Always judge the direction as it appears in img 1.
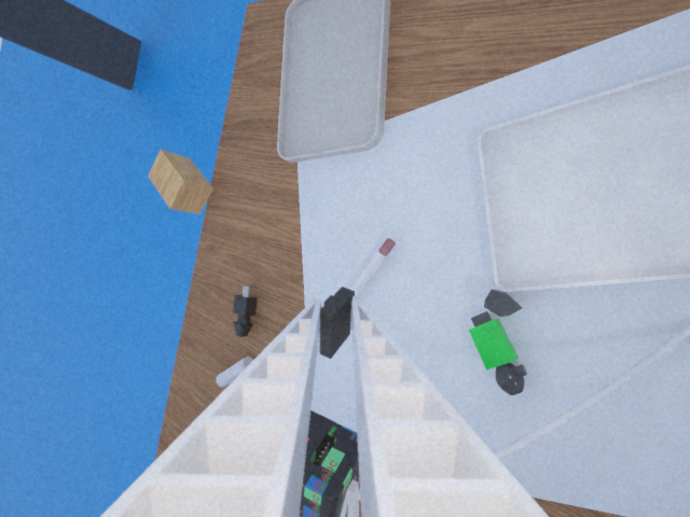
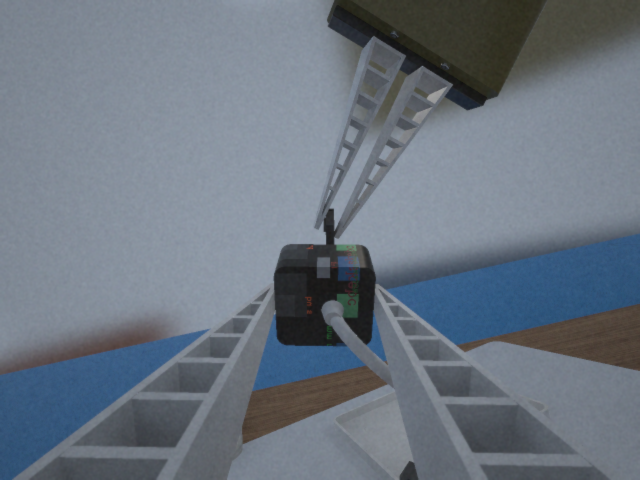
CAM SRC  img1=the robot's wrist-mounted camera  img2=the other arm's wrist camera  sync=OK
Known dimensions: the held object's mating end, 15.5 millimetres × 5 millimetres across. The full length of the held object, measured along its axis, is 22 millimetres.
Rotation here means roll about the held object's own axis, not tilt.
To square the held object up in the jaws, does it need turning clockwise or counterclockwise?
Counterclockwise
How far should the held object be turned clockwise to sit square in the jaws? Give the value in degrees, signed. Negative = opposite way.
-29
